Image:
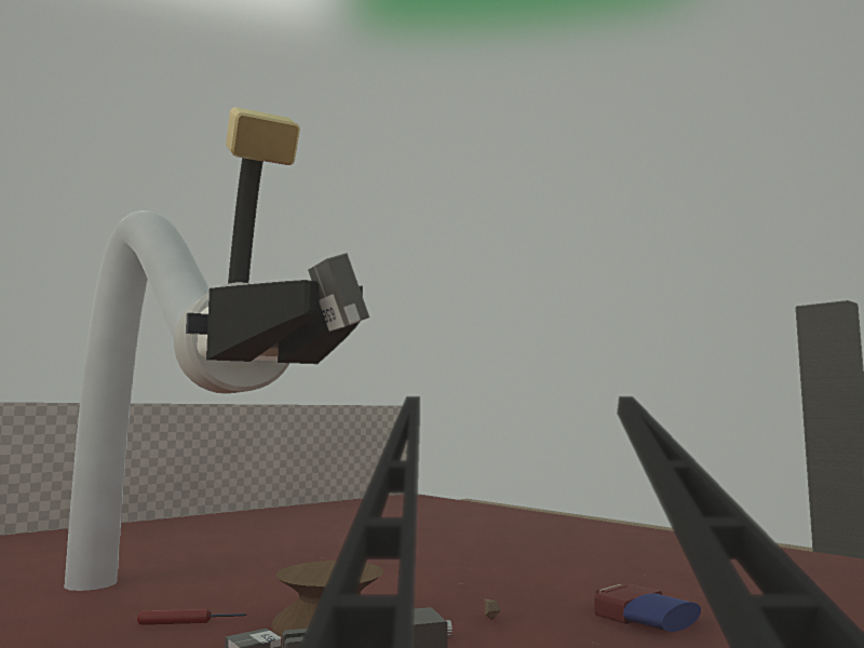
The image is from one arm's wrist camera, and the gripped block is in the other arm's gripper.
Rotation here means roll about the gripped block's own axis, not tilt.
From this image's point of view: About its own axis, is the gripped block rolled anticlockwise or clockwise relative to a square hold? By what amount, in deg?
anticlockwise, 22°
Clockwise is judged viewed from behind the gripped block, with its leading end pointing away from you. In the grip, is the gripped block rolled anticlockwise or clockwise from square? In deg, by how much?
clockwise, 22°
